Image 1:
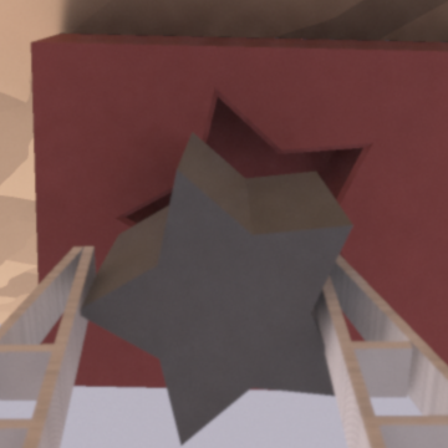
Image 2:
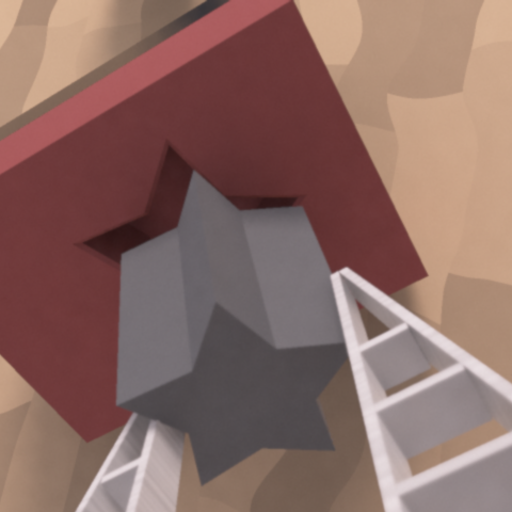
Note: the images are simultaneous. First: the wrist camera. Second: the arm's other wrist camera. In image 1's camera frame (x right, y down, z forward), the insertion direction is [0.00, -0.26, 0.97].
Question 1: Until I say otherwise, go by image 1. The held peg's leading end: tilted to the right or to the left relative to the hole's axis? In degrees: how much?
1.3° right
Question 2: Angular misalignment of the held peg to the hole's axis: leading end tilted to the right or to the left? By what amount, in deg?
1.3° right
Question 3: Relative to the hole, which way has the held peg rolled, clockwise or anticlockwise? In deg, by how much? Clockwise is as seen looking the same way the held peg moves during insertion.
1.8° anticlockwise
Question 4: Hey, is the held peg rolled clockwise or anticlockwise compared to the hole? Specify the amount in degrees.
1.8° anticlockwise
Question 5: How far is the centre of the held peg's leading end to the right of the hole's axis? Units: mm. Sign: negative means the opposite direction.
-6
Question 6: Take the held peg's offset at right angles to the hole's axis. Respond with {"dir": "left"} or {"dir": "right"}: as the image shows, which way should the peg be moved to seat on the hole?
{"dir": "right"}
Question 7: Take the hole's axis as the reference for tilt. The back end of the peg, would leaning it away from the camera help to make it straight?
Yes
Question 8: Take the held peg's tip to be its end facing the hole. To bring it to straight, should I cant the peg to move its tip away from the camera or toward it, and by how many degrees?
Tip toward the camera, 3.8°
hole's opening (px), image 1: (254, 221)
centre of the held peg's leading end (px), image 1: (226, 234)
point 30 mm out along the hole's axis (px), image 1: (266, 270)
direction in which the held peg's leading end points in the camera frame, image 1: [0.04, -0.20, 0.98]
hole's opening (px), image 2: (197, 252)
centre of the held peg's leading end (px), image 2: (219, 255)
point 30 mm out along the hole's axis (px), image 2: (199, 327)
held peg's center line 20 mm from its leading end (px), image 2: (229, 307)
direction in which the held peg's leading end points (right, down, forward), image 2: [-0.14, -0.55, 0.82]
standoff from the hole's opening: 8 mm
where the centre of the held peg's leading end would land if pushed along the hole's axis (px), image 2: (218, 238)
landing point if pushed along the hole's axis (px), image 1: (225, 223)
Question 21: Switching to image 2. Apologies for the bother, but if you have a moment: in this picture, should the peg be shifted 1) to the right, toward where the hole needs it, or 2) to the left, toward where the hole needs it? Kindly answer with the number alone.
2
